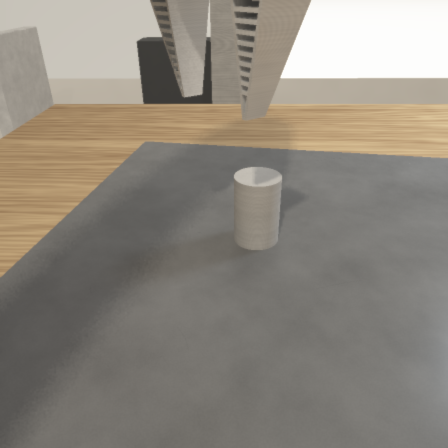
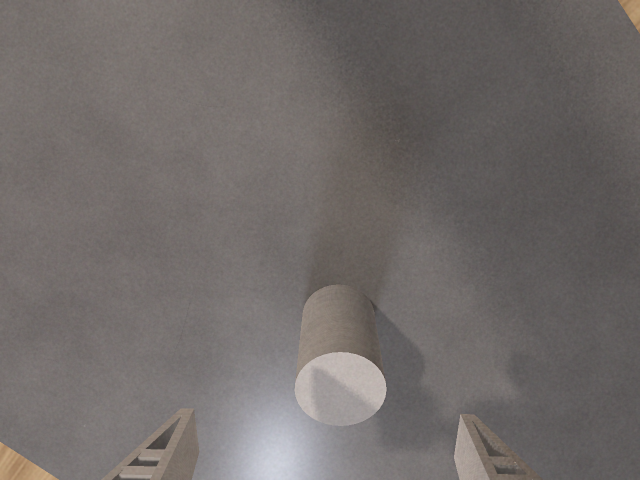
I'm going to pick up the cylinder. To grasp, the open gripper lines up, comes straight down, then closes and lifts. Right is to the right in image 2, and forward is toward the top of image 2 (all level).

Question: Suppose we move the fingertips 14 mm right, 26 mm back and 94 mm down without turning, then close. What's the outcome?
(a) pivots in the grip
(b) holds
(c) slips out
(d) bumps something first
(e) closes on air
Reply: b

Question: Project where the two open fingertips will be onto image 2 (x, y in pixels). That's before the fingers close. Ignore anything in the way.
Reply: [287, 319] and [429, 321]

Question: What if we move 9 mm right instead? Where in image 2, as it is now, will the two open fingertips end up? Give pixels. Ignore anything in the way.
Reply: [233, 431] and [494, 436]

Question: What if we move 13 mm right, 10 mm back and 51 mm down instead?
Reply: [274, 345] and [455, 348]
